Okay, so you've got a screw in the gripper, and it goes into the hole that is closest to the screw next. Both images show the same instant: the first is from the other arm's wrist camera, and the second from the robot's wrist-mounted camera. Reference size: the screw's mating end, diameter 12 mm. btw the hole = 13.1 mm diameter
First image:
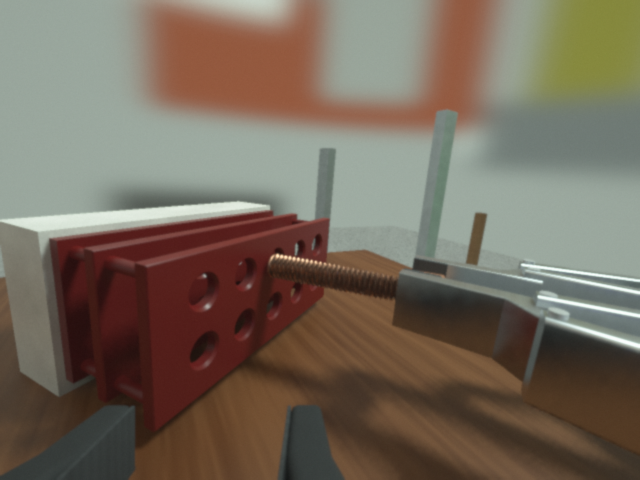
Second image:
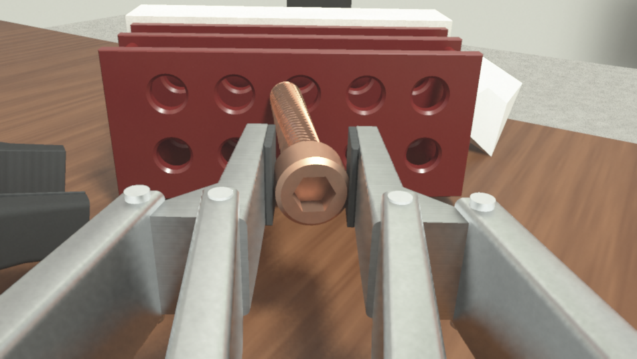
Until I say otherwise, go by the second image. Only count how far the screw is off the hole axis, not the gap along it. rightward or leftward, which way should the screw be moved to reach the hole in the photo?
rightward
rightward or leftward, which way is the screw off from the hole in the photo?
leftward
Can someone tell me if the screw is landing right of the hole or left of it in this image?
It's landing left of it.
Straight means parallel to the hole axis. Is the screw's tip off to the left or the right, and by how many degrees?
The left, 4.4°
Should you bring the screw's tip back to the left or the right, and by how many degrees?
The right, 4.4°
